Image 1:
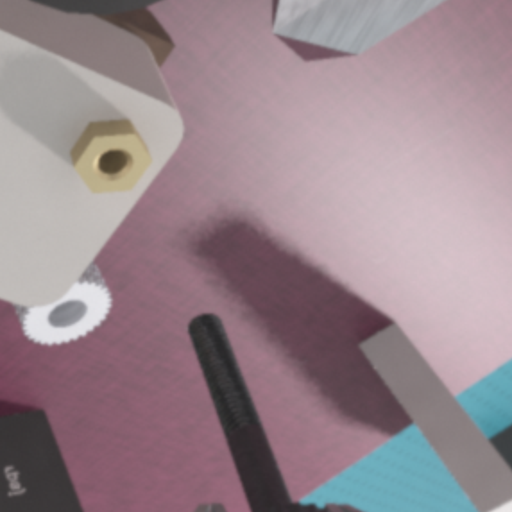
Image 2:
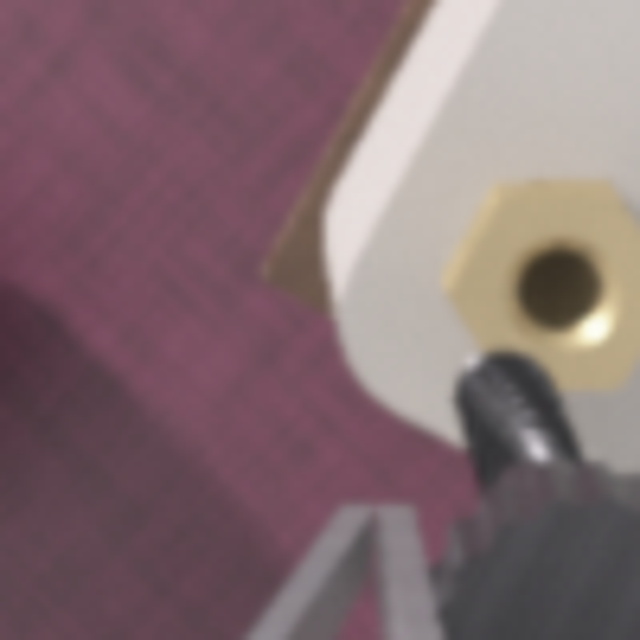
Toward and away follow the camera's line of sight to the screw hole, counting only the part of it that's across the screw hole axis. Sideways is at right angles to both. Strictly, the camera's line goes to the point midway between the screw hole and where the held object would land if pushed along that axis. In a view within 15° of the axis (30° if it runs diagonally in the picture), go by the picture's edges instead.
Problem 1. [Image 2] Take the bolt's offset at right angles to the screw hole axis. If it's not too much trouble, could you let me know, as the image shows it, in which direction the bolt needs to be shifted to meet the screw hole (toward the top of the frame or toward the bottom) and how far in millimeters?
Toward the bottom of the frame, 3 mm
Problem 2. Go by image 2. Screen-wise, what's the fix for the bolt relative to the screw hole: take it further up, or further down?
Take it further down on the screen.
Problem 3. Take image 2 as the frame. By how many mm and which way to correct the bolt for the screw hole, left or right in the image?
8 mm right
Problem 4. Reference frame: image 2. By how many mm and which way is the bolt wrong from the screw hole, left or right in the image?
8 mm left
